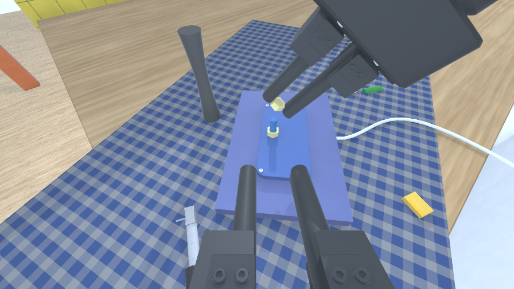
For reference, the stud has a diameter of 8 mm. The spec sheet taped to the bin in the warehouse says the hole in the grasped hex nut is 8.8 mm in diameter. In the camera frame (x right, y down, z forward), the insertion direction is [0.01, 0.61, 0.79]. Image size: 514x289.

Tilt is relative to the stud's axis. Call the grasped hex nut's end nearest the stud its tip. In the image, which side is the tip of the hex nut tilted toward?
Left
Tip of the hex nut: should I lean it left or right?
Right.
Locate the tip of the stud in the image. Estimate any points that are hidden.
(273, 119)
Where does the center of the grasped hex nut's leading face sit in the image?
(275, 106)
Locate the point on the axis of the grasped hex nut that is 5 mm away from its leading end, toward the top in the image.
(278, 103)
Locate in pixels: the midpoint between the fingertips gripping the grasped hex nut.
(278, 103)
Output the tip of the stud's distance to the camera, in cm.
21.3 cm
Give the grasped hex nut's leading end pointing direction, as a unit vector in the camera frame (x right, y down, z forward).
[-0.53, 0.40, 0.75]
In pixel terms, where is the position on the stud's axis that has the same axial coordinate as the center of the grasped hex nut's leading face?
(274, 107)
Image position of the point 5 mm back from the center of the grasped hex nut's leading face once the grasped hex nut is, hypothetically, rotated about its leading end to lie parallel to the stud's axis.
(275, 102)
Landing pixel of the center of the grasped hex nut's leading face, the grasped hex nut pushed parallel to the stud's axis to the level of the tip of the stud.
(274, 117)
